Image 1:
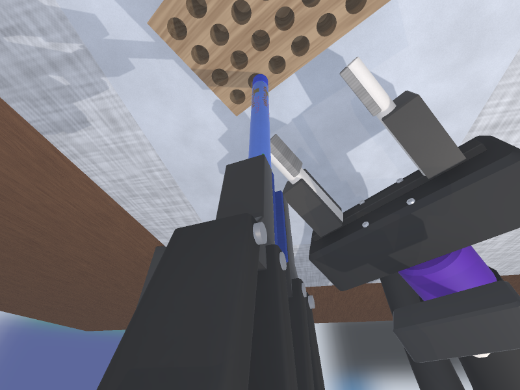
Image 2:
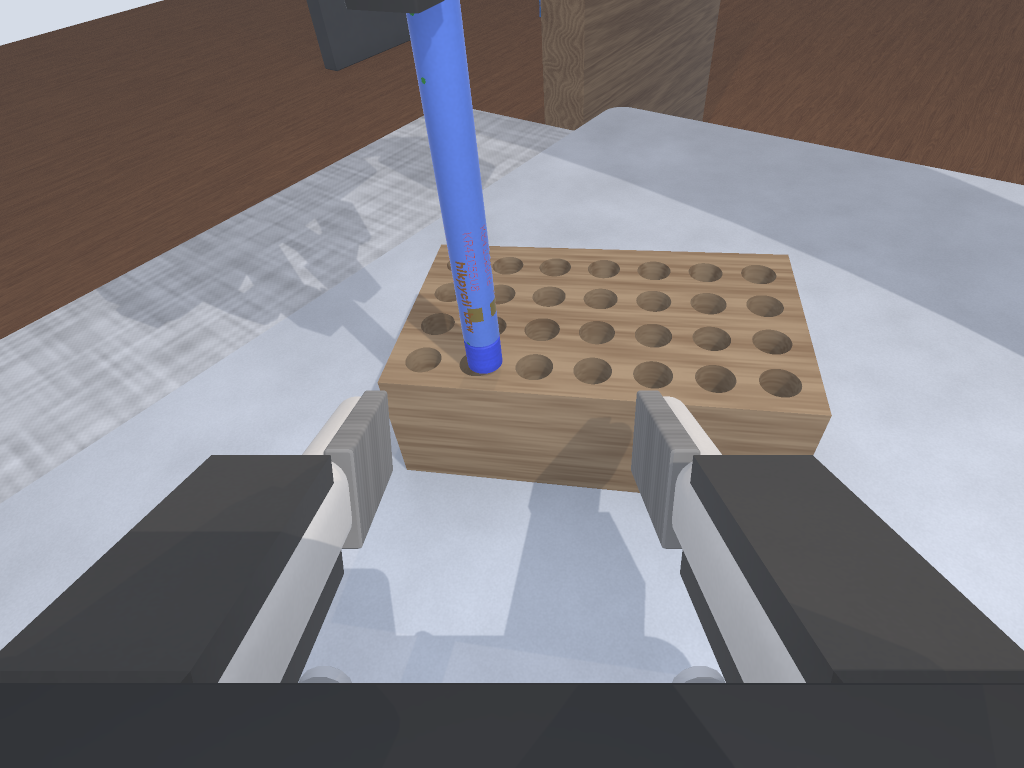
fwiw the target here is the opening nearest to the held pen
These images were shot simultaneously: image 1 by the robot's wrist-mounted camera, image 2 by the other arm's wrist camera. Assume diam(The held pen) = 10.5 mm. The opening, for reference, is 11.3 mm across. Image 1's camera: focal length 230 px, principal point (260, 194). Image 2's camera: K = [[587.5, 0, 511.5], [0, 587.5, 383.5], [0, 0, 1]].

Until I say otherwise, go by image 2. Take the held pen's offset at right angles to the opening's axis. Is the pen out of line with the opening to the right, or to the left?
right
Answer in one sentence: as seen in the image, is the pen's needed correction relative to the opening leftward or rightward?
Its needed correction is leftward.
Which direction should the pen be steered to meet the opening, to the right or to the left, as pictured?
It should be steered to the left.
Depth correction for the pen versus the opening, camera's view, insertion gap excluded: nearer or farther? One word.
farther
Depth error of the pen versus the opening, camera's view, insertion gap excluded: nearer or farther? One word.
nearer
